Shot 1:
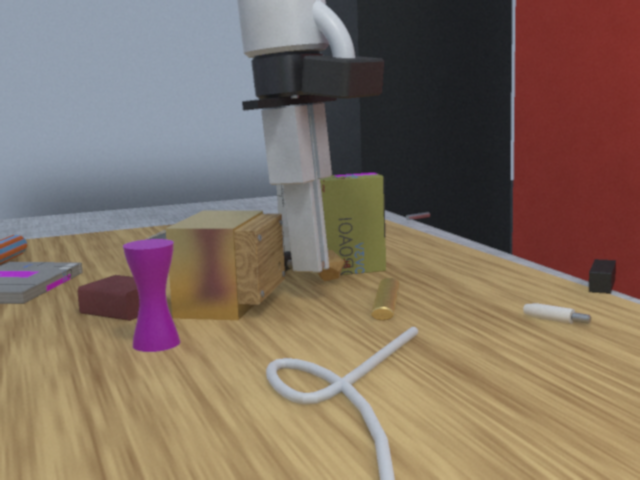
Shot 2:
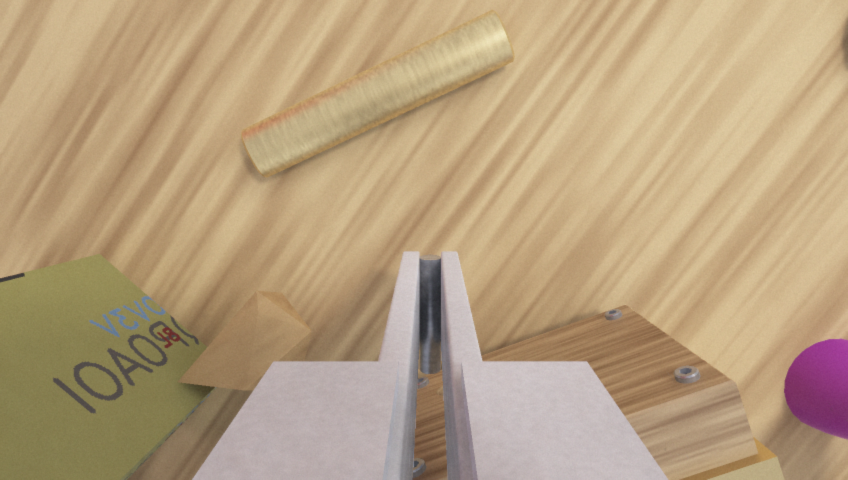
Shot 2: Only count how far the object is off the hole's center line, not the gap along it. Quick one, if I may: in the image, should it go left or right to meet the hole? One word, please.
right
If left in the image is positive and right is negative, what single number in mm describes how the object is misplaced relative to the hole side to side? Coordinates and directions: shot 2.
+2.2 mm
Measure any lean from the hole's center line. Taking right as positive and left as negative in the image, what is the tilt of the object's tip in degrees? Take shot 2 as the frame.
-20°
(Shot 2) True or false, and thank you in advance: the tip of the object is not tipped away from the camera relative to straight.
False
